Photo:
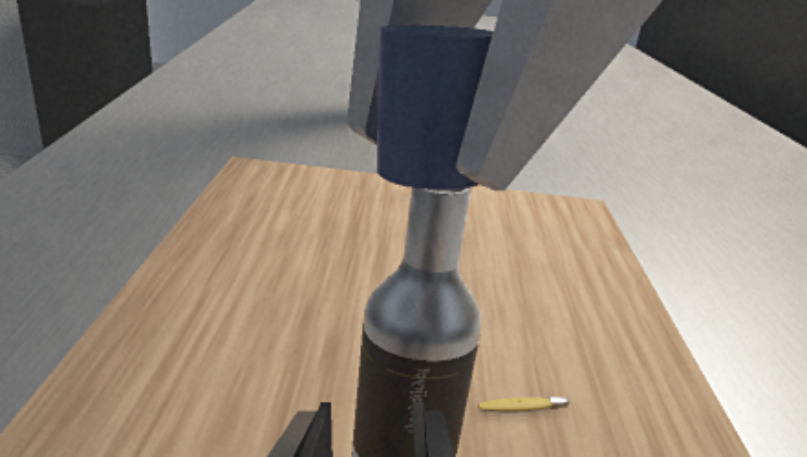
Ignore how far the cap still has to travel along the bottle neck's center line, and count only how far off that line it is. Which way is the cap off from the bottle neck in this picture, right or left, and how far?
Left, 1.9 mm
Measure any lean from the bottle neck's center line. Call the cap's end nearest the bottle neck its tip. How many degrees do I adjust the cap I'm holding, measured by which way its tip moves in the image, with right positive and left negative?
-4°
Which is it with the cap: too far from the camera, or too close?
Too close to the camera, 34.8 mm.
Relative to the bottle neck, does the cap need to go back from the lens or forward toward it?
Back from the lens, 34.8 mm.
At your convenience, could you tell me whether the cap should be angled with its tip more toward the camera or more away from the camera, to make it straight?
Away
